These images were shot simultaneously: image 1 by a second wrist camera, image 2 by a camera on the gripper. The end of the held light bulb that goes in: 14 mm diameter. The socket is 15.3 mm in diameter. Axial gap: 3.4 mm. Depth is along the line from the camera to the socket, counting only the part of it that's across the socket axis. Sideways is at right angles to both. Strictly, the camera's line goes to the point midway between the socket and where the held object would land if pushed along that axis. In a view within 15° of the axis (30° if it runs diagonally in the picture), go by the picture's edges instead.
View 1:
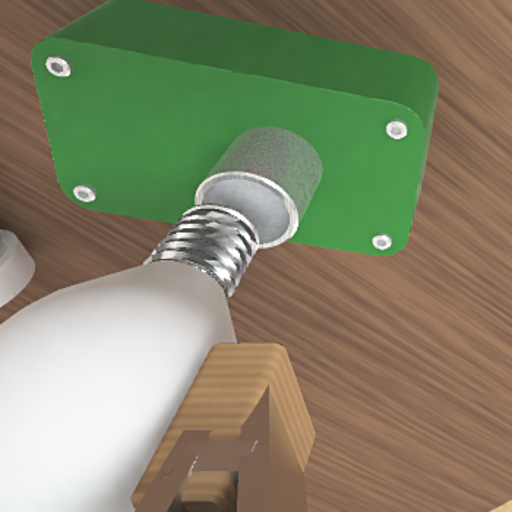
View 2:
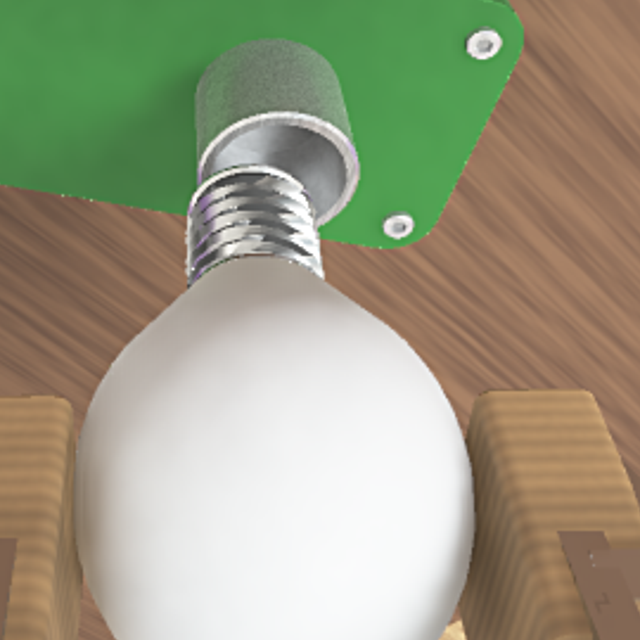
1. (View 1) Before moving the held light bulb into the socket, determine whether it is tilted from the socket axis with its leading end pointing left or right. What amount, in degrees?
1° right
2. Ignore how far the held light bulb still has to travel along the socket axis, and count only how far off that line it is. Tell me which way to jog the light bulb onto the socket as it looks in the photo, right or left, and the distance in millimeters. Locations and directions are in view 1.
Right, 2 millimeters
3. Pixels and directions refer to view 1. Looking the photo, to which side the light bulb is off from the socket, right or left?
Left
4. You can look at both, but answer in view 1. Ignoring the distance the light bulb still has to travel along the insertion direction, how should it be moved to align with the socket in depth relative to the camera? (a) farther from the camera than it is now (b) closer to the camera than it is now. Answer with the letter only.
b
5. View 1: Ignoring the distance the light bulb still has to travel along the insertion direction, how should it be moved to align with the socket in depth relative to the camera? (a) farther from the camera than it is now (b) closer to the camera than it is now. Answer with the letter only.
b
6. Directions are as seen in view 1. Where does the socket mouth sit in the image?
[246, 213]
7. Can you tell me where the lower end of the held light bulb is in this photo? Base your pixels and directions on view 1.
[221, 231]
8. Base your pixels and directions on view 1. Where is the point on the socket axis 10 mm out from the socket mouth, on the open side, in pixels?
[221, 252]
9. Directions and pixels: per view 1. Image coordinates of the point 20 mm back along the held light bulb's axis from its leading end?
[158, 324]
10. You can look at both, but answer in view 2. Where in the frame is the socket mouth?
[278, 179]
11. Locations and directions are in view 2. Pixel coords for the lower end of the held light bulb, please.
[250, 209]
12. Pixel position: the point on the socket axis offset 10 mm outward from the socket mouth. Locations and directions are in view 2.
[287, 243]
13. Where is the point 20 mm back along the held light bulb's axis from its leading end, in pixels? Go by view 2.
[261, 359]
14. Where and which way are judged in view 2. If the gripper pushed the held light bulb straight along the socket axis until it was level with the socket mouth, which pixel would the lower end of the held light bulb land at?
[248, 188]
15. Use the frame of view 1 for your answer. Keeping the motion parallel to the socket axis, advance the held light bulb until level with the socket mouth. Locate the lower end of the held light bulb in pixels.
[229, 218]
